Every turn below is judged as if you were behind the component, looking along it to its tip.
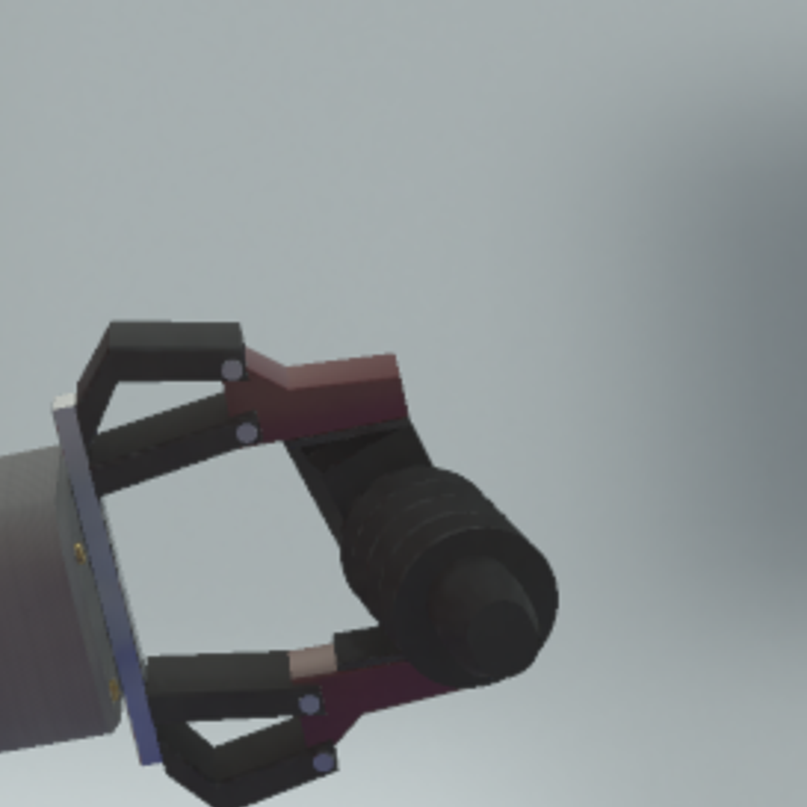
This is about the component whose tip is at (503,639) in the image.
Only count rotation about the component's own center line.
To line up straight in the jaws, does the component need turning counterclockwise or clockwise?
counterclockwise
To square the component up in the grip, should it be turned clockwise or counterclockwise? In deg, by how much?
counterclockwise, 15 degrees
